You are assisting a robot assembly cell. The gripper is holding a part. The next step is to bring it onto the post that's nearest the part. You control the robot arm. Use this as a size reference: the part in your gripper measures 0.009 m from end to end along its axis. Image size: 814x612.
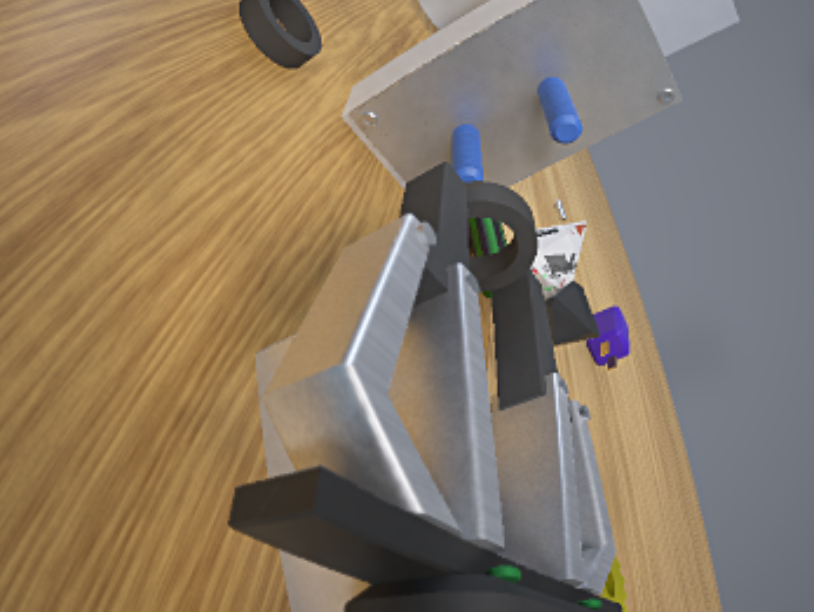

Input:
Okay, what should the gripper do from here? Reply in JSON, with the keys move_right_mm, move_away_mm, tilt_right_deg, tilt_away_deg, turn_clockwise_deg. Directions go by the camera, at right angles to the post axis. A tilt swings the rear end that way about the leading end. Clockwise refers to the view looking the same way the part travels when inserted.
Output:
{"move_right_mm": -2.1, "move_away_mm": -0.5, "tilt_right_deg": 0, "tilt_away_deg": 0, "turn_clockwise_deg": 0}
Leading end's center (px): (476, 228)
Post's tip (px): (467, 183)
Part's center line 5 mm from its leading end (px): (477, 239)
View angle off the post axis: 34.5°
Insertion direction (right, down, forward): [0.00, -0.68, 0.74]
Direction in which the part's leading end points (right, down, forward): [0.00, -0.68, 0.74]
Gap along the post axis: 21.8 mm
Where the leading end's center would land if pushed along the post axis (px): (474, 184)
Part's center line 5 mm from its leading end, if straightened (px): (477, 239)
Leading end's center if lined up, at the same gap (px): (469, 227)
